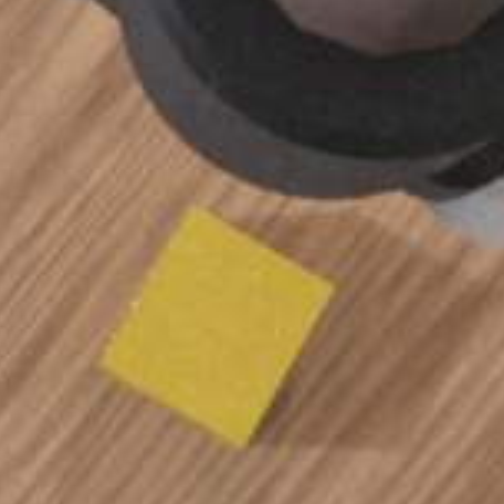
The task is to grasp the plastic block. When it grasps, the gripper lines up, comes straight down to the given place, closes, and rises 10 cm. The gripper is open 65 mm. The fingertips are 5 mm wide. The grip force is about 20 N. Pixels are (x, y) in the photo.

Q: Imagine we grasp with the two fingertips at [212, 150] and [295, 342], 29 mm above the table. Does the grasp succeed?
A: No.
